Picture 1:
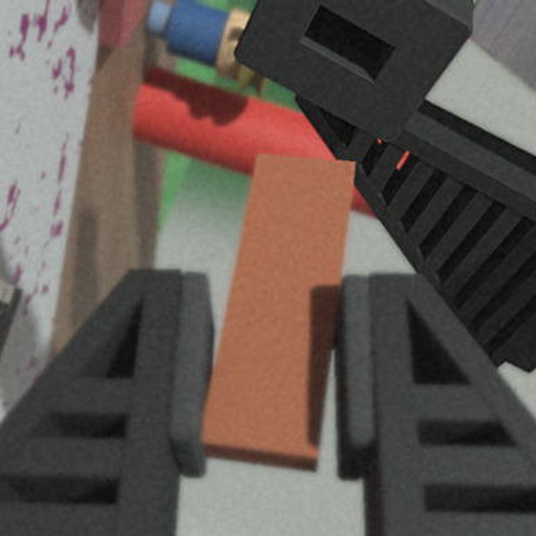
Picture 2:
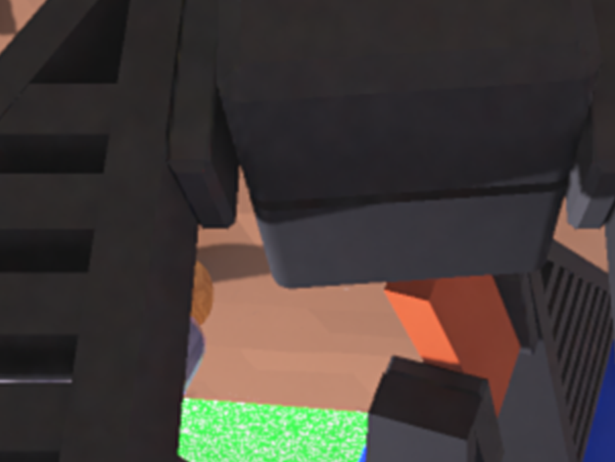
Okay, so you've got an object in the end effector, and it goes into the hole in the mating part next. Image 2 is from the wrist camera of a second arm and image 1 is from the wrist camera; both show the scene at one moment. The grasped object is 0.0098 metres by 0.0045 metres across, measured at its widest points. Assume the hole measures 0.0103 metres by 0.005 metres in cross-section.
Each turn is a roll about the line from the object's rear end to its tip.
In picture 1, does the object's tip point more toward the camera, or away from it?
away
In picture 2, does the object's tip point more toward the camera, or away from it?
toward
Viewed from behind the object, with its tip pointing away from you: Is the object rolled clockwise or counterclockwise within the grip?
counterclockwise
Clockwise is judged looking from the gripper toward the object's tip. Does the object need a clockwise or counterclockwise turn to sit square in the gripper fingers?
clockwise
